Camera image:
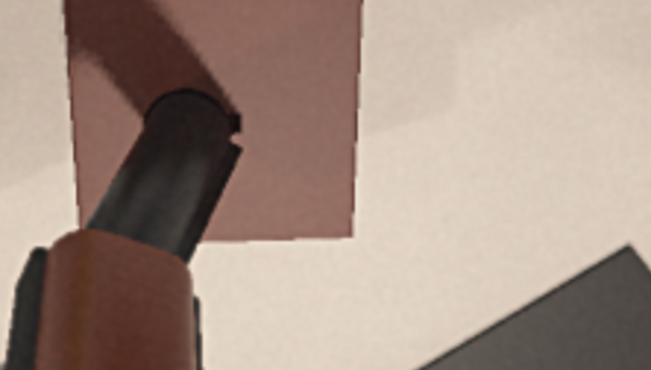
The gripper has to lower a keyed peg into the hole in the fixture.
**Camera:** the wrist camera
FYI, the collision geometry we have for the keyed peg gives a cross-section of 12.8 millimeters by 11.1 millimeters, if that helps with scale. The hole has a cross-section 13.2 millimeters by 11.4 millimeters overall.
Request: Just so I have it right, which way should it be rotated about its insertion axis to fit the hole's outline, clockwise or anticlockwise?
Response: Anticlockwise
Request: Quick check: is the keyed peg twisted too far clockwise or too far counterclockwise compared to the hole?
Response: clockwise
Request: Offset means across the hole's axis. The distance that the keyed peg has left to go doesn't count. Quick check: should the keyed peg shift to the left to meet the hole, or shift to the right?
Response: It should shift to the left.
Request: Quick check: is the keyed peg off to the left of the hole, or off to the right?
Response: It's off to the right.
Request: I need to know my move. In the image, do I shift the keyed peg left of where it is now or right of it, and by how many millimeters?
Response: Left of it, 1 mm
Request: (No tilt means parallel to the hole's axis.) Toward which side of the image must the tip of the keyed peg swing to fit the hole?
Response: Left
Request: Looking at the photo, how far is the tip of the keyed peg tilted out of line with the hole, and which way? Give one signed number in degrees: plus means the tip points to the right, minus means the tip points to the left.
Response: 19°
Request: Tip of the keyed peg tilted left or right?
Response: Right
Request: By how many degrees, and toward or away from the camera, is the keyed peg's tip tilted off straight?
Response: 2 degrees, toward the camera.
